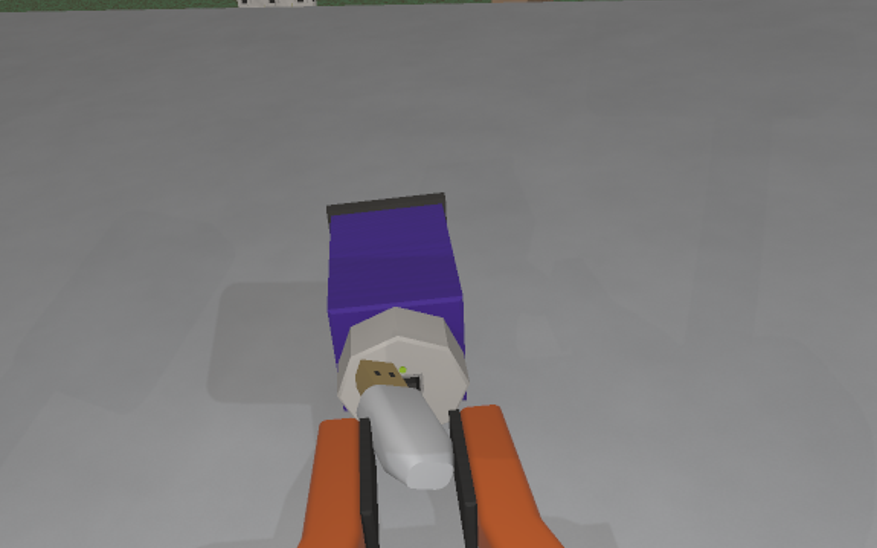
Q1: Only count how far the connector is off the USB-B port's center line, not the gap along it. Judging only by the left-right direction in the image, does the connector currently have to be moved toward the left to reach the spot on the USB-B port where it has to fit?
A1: No
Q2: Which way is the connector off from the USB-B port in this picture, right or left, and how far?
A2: Left, 8 mm
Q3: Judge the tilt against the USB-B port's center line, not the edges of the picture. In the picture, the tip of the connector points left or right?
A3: left
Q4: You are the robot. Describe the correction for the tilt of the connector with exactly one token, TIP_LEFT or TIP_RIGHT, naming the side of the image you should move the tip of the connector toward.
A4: TIP_RIGHT
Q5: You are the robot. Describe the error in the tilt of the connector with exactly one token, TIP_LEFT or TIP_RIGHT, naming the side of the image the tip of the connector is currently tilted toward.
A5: TIP_LEFT
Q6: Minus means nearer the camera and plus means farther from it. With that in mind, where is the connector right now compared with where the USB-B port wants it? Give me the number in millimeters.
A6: -23 mm
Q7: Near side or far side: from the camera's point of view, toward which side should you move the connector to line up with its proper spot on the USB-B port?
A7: Far side
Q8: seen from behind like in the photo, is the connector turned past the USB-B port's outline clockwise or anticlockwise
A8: clockwise
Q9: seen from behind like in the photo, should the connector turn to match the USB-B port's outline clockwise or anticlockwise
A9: anticlockwise
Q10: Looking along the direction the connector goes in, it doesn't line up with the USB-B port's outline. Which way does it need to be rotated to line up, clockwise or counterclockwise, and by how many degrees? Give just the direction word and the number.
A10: counterclockwise 24
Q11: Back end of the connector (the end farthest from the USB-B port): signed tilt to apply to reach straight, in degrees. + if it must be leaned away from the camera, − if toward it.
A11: 4°
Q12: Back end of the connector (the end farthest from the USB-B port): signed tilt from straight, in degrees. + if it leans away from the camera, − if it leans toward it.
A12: -4°
